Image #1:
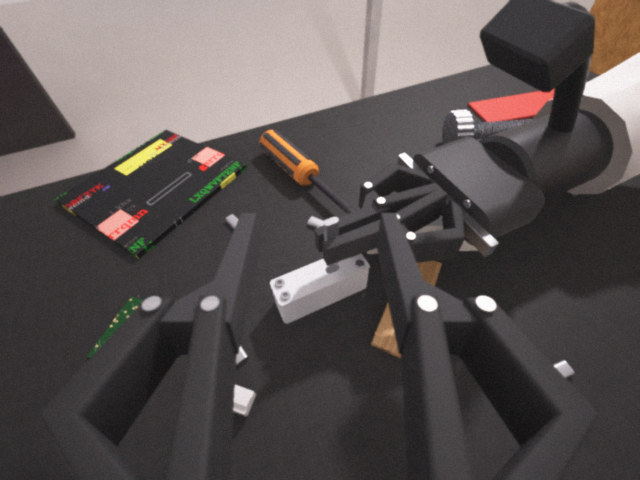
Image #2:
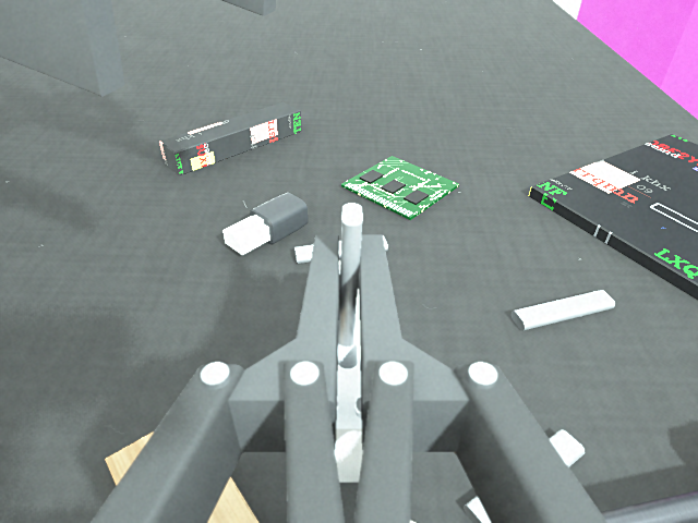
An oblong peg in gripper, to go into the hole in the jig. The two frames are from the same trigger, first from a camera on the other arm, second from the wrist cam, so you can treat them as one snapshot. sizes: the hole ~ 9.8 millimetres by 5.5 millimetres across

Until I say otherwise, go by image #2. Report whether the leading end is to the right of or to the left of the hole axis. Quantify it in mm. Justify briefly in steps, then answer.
Leading end at (346, 334), hole at (347, 354)
Gap along the axis ≈ 7.6 mm
Pushed straight in, it lands at (345, 353)
Its miss has a component of 1.7 px to the left
Scale that way ≈ 3.68 px/mm
Offset = 1.7 / 3.68 = 0.5 mm
Answer: 0.5 mm left
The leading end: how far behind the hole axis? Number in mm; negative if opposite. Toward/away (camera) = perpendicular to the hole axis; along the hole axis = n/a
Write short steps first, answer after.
Image #2: leading end at (346, 334), hole at (347, 354)
Image #1: leading end at (332, 262), hole at (332, 268)
Let g be the gap along the axis, d the offset away from image #2's camera, and s the offset to the right in image #2
s ≈ -0.5 mm
In image #2 it looks 5.1 mm out along the axis: 0.64 g + 0.77 d = 5.1
In image #1 it looks 3.6 mm out along the axis: 0.55 g - 0.37 d + 0.75 s = 3.6
Solving: g = 7.5 mm, d = 0.4 mm
Answer: 0.4
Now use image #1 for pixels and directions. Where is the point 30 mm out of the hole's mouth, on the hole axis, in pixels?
(332, 239)
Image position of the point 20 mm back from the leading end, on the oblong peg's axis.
(331, 242)
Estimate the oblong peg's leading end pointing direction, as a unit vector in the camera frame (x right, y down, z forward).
[0.05, 0.66, 0.75]
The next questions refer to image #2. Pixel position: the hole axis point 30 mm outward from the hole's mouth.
(348, 270)
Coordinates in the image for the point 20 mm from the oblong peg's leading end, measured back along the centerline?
(349, 277)
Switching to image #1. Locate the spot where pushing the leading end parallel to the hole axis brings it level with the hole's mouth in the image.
(332, 269)
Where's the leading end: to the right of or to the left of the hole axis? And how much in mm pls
0.1 mm left
